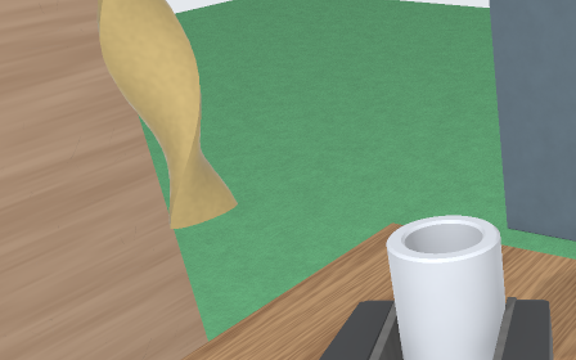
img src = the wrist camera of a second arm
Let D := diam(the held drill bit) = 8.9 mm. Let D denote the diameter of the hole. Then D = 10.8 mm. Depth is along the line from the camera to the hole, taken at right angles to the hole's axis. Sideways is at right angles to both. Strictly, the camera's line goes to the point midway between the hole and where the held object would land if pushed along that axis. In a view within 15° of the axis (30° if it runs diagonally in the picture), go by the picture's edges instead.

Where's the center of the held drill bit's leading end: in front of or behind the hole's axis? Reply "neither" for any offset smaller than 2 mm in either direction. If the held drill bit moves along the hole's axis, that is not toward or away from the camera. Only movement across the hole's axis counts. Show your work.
Leading end at (204, 215), hole at (443, 235)
Gap along the axis ≈ 7.8 mm
Pushed straight in, it lands at (219, 271)
Its miss has a component of 2.4 px toward the viewer
Scale that way ≈ 3.02 px/mm
Offset = 2.4 / 3.02 = 0.8 mm
Answer: neither

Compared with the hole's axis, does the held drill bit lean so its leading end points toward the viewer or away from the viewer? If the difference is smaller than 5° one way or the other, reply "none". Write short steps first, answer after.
Leading end at (204, 215)
20 mm back along its center line: (147, 50)
If it were straight, that would be at (161, 48)
The difference has a component of 0.3 px toward the viewer
At about 1.99 px/mm, that's 0.3 / 1.99 = 0.2 mm
Its rear end leans asin(0.2 / 20) = 1° that way, so its leading end points away from the viewer
Answer: none

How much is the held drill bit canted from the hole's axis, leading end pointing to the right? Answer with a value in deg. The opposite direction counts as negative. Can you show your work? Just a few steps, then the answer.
Leading end at (204, 215)
20 mm back along its center line: (147, 50)
If it were straight, that would be at (161, 48)
The difference has a component of 13.6 px to the left
At about 10.02 px/mm, that's 13.6 / 10.02 = 1.4 mm
Its rear end leans asin(1.4 / 20) = 4° that way, so its leading end points to the right
Answer: 4
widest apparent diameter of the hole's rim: 79 px
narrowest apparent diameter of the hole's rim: 31 px
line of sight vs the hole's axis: 67°
